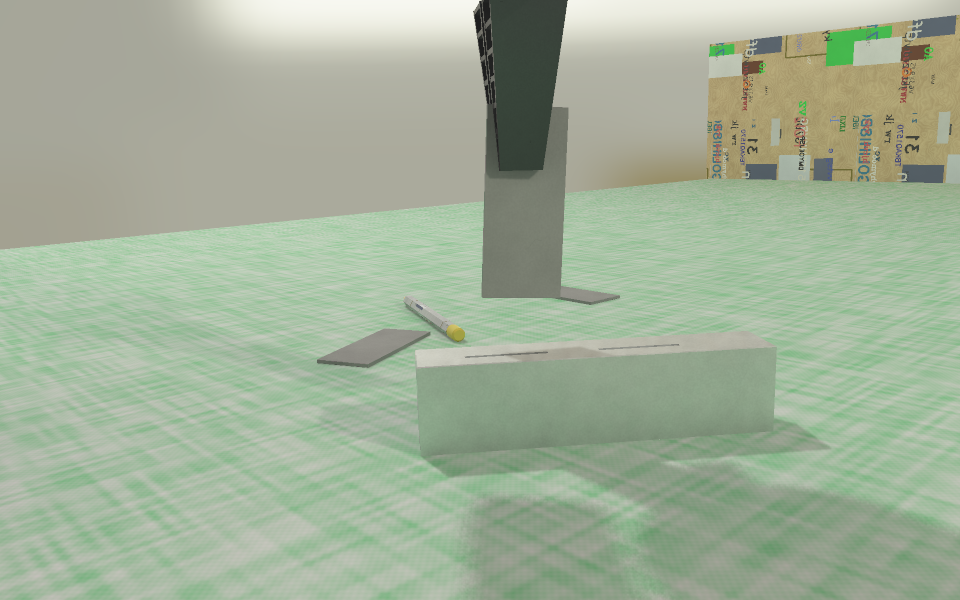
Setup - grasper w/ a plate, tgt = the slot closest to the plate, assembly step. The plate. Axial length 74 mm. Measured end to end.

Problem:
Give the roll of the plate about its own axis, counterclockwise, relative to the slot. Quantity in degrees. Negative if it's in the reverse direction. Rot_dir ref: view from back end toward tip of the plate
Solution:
4
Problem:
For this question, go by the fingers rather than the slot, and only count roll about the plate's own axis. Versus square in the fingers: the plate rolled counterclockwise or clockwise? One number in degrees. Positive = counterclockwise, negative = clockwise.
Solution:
4
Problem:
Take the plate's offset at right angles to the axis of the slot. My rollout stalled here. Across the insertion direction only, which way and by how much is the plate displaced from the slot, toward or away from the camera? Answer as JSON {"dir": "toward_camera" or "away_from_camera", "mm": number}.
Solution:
{"dir": "away_from_camera", "mm": 16}
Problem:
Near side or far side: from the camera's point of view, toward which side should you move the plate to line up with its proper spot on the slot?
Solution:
Near side
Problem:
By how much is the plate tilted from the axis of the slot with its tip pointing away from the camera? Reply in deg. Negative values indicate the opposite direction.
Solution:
-2
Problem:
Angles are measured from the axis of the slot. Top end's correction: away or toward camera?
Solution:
toward
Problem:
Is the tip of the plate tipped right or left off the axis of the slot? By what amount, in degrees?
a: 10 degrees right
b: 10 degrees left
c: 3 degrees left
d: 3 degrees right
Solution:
c
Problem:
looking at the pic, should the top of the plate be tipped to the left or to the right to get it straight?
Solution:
left
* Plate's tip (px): (521, 297)
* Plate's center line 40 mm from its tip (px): (524, 195)
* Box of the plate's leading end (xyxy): [481, 297, 560, 298]
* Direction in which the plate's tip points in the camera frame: [-0.03, 0.99, 0.17]
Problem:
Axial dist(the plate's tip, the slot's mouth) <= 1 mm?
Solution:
No
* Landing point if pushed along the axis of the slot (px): (522, 344)
